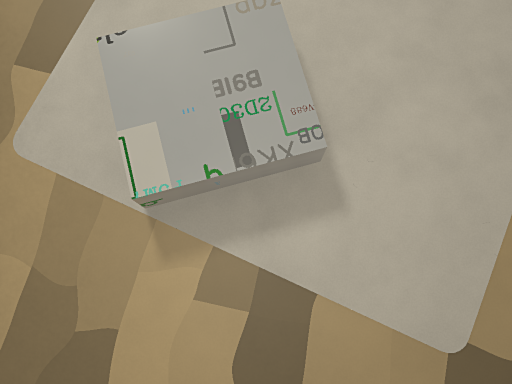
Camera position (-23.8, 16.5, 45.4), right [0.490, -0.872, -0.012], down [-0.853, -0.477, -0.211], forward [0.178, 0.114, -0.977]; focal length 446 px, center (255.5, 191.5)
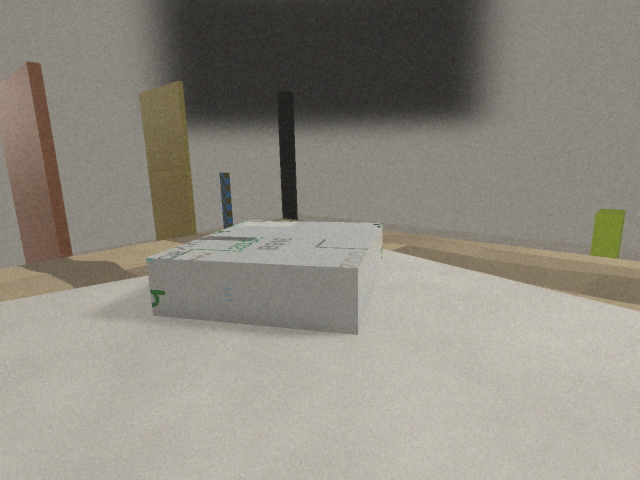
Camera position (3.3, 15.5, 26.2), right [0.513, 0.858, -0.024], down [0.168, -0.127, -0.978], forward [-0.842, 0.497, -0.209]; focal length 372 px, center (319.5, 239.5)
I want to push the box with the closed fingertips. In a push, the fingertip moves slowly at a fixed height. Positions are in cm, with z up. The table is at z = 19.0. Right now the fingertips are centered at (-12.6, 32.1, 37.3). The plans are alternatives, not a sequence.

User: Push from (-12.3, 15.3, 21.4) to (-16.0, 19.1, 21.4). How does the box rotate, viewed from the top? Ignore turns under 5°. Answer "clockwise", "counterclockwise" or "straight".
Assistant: clockwise

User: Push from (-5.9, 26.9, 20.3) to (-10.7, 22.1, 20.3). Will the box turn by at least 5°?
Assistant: Yes

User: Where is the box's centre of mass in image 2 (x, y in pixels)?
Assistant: (287, 261)

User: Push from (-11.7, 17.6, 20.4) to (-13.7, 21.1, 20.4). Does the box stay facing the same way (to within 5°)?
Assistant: Yes

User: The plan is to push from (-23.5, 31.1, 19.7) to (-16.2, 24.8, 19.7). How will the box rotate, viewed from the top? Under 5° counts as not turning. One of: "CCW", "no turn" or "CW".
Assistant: no turn
